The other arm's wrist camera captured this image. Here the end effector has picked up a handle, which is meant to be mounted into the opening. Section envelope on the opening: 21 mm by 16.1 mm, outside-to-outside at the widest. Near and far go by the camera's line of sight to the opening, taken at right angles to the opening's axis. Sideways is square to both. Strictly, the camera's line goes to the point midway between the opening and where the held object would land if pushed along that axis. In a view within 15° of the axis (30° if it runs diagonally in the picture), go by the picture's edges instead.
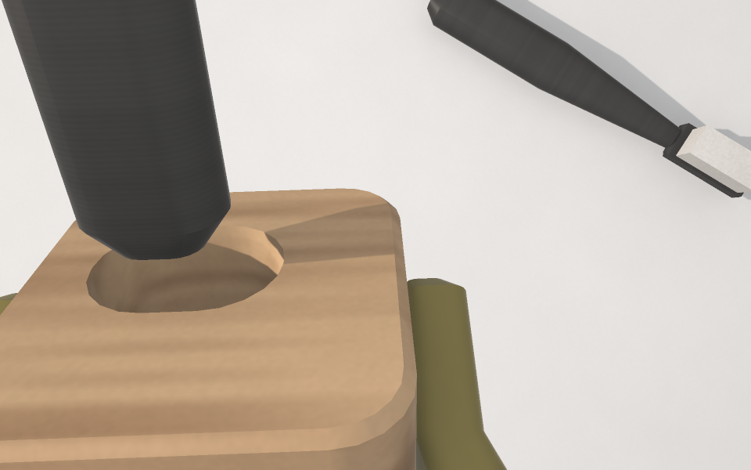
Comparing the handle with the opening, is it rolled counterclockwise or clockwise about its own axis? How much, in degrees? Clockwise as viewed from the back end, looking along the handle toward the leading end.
0°

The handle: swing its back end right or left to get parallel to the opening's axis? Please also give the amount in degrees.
0°

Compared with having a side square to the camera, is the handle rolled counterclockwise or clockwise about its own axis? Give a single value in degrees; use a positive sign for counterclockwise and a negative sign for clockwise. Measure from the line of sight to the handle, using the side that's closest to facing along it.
-22
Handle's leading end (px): [164, 243]
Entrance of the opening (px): [187, 264]
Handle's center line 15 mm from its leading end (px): [130, 108]
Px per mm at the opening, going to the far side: 4.9
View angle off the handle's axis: 60°
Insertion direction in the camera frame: [0.02, 0.84, 0.54]
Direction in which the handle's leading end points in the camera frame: [0.02, 0.84, 0.53]
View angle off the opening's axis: 57°
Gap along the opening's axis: 3.0 mm
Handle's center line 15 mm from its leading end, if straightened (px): [129, 108]
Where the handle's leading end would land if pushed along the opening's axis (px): [170, 265]
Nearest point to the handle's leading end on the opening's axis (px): [182, 242]
